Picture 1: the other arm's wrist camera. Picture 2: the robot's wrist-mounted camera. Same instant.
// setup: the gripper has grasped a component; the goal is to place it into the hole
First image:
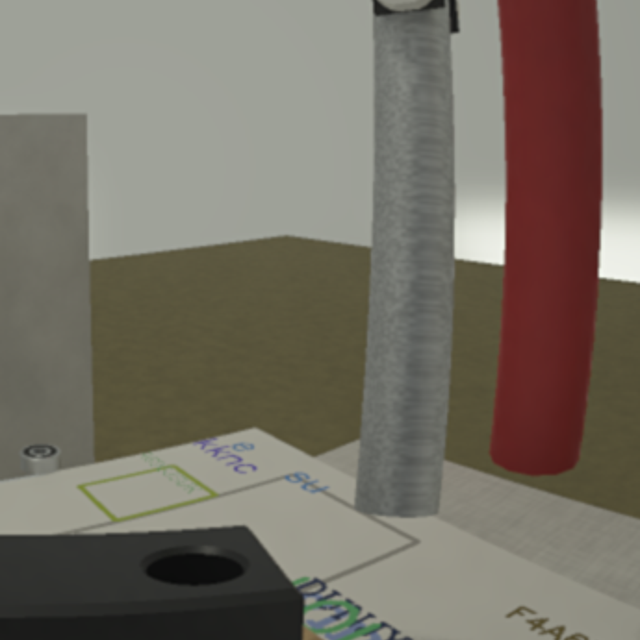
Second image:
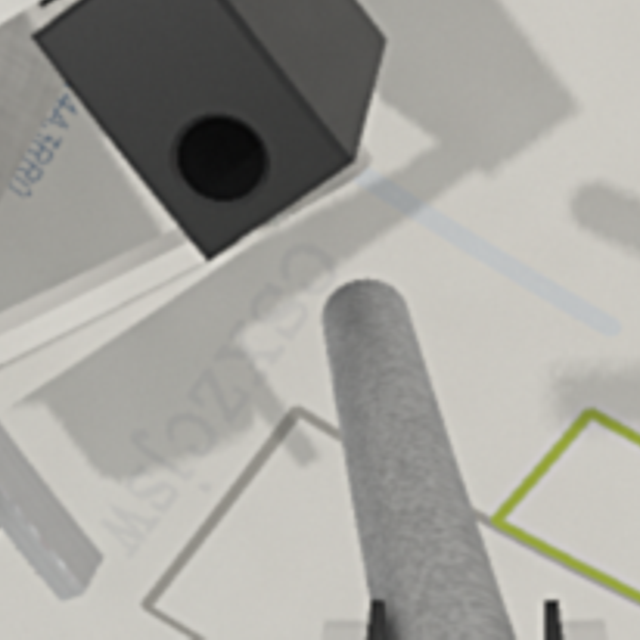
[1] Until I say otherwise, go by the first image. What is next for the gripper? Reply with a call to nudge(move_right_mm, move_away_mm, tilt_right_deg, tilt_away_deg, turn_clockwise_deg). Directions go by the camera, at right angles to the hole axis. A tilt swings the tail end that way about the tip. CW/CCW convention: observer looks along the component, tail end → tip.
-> nudge(-23.1, -10.5, -4, -9, 0)
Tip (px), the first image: (396, 510)
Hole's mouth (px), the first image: (194, 564)
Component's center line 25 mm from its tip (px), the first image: (411, 306)
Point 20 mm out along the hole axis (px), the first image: (195, 392)
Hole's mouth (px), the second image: (219, 161)
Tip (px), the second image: (365, 317)
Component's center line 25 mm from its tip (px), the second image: (389, 417)
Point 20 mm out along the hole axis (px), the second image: (186, 217)
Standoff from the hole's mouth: 3.1 mm
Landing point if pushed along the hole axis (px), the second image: (366, 307)
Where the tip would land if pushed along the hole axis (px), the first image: (394, 533)
